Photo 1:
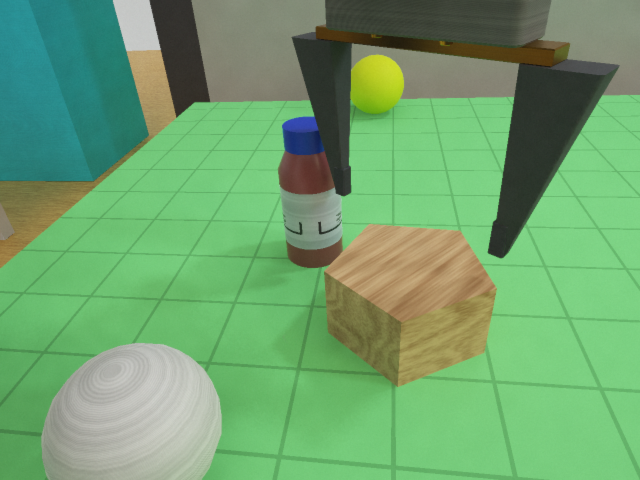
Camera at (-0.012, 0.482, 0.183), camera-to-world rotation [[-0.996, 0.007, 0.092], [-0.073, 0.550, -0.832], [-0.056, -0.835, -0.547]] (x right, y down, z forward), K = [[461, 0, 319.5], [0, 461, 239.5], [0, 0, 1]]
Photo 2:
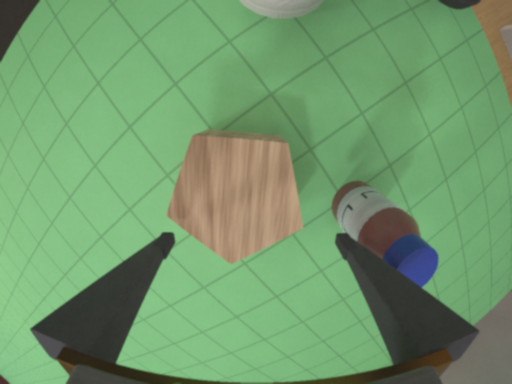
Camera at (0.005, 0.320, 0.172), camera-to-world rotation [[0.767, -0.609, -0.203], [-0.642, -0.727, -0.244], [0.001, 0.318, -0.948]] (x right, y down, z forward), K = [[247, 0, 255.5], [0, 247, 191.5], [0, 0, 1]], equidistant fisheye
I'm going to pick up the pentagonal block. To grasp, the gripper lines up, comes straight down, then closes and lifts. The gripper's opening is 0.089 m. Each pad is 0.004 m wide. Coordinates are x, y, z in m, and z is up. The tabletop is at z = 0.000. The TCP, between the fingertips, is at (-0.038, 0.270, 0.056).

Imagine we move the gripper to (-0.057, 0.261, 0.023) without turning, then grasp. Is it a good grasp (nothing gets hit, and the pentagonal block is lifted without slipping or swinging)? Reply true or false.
false

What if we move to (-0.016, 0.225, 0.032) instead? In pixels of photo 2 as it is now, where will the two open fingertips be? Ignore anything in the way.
(256, 248) and (379, 244)
